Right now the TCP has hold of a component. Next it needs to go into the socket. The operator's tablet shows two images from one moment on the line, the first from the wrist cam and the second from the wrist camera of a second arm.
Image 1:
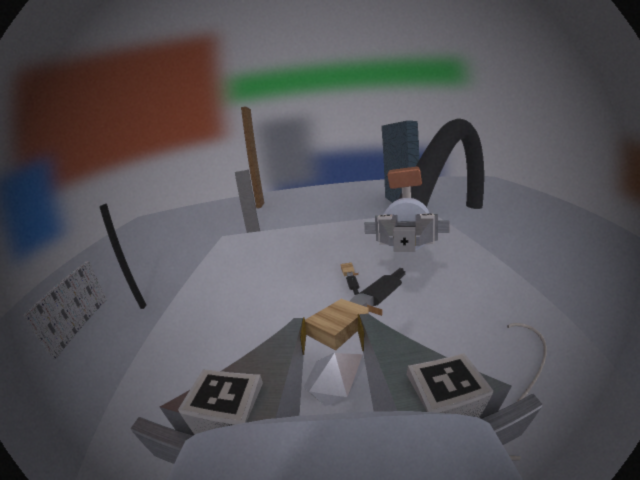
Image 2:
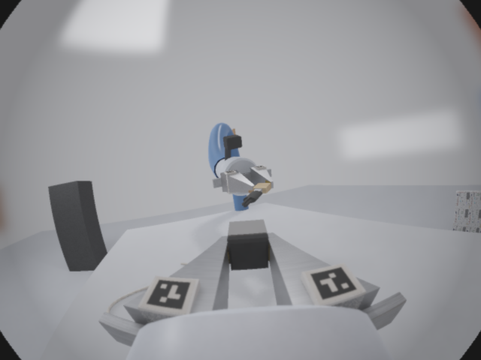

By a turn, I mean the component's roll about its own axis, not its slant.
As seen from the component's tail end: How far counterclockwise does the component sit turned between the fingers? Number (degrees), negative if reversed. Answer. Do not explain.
2
